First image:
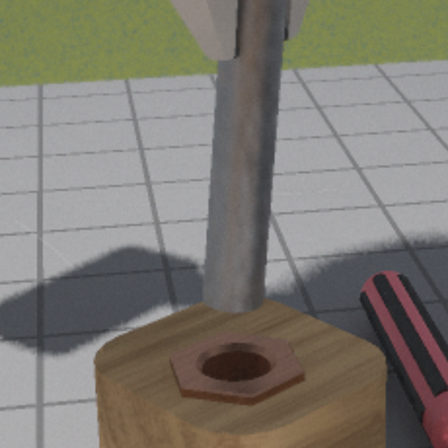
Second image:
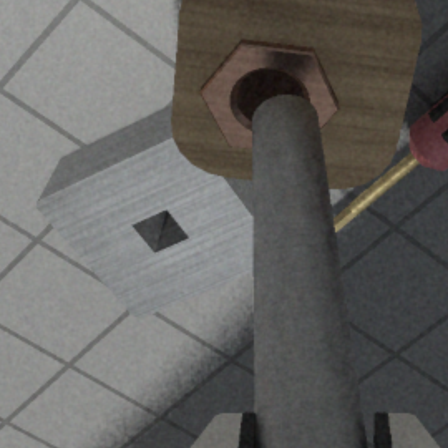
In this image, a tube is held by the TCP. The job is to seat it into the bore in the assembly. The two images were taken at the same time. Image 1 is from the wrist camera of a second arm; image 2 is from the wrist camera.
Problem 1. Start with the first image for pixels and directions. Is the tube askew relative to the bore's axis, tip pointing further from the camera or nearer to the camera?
Nearer

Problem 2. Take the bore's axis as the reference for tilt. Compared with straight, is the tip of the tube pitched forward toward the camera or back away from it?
The tip is pitched forward toward the camera.

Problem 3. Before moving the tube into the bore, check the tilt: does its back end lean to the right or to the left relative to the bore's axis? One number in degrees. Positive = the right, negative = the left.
5

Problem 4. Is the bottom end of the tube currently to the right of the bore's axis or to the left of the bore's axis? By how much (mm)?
0.3 mm left

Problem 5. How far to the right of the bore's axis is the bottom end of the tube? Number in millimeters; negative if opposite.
-0.3

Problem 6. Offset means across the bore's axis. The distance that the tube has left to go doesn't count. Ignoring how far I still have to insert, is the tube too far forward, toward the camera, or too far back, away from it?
It's too far back.

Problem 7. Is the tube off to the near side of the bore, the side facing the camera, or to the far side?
far
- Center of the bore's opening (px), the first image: (236, 361)
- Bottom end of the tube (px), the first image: (233, 300)
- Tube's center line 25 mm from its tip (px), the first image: (241, 178)
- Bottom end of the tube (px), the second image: (285, 121)
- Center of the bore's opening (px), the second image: (269, 102)
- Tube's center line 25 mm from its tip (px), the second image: (294, 235)
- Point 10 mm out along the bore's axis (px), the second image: (266, 134)
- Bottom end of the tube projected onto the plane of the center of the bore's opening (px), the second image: (287, 87)
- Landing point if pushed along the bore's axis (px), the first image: (234, 349)

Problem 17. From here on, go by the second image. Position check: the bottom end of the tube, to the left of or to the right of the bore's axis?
Right

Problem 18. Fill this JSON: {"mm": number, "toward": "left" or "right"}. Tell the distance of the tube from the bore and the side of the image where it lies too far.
{"mm": 3.2, "toward": "right"}

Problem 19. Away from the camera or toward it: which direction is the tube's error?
Toward the camera.
